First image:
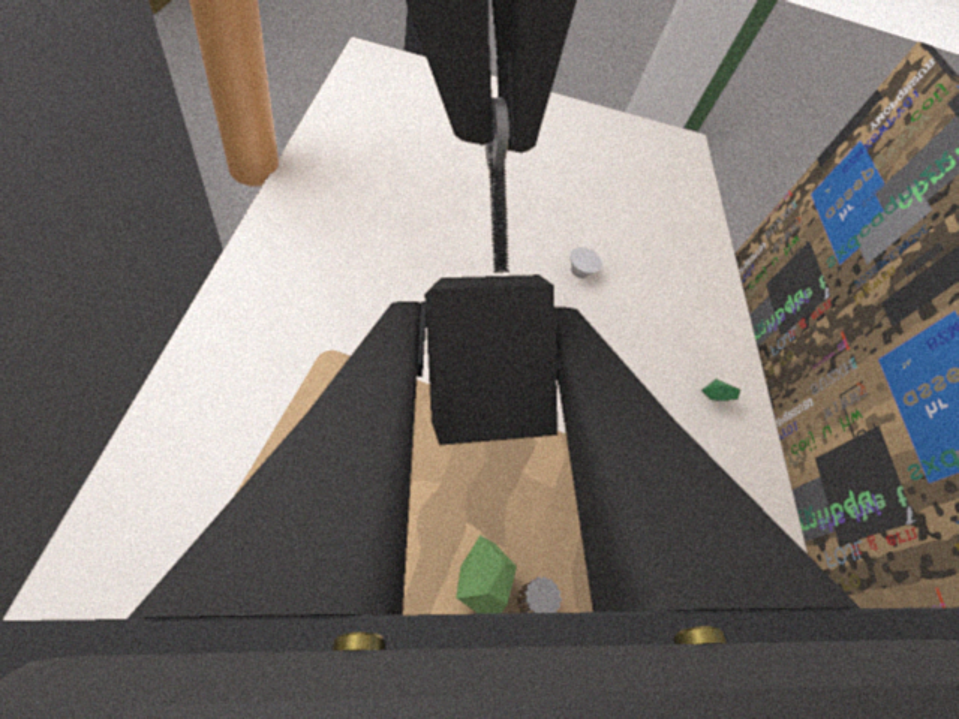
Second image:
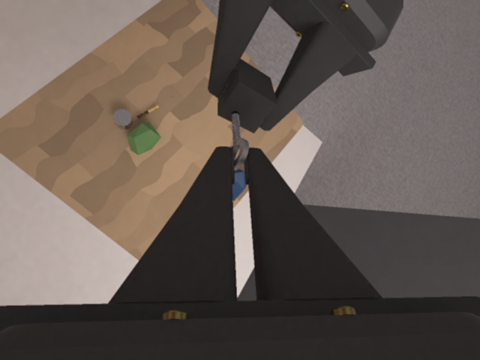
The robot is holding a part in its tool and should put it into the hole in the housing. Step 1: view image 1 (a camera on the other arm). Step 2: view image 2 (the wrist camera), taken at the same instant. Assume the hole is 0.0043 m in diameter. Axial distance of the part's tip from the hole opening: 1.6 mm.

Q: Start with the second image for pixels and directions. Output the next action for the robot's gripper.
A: It's lined up and straight, so guide it straight in.
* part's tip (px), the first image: (501, 272)
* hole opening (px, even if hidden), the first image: (501, 279)
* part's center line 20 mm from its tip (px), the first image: (497, 180)
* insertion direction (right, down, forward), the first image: [0.04, 0.99, 0.09]
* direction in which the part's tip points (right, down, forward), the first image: [0.04, 0.99, 0.09]
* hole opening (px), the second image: (235, 114)
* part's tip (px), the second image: (235, 116)
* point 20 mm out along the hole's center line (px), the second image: (236, 138)
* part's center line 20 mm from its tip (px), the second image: (236, 140)
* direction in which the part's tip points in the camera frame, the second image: [-0.05, -0.74, 0.67]
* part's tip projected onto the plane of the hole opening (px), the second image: (235, 114)
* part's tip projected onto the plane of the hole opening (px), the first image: (501, 279)
